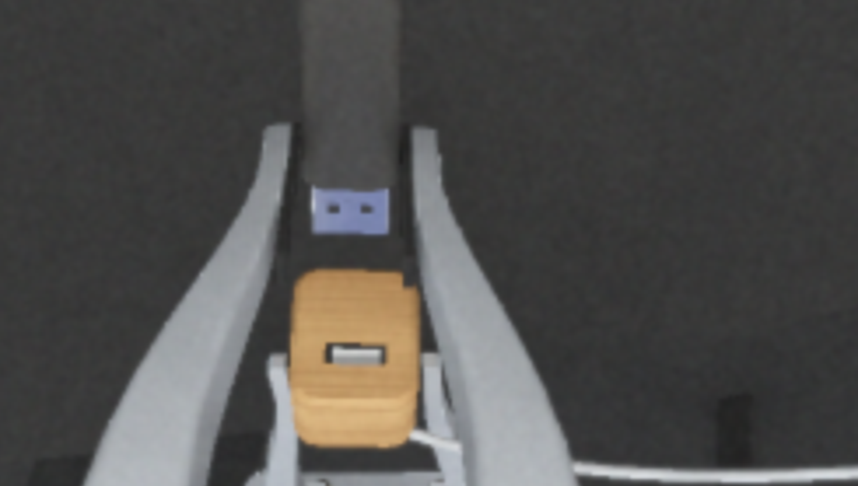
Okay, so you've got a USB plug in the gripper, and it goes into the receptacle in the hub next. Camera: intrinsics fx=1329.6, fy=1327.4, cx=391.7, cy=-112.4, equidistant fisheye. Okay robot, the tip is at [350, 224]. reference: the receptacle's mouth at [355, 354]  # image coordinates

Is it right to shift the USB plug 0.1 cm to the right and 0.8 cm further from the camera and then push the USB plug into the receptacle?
No. Tilt the USB plug's tail end 11.8 degrees nearer to the camera, pivoting on its tip. Then make that move, and slide it straight in.
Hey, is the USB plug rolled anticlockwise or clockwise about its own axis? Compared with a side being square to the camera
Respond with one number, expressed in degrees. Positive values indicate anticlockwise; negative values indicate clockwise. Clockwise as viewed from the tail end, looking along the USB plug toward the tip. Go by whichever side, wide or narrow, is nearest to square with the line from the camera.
-1.3
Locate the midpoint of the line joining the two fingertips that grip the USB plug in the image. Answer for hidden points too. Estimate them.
[351, 136]
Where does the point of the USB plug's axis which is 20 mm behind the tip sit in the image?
[351, 131]
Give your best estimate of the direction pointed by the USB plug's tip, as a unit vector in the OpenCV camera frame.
[-0.02, 0.86, 0.52]
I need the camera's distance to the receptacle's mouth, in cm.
27.2 cm
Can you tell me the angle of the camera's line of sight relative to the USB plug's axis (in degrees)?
44.4
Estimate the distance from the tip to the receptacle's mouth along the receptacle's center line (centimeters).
6.2
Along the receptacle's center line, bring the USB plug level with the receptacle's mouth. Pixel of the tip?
[351, 388]
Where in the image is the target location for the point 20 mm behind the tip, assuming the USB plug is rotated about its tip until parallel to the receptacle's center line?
[350, 152]
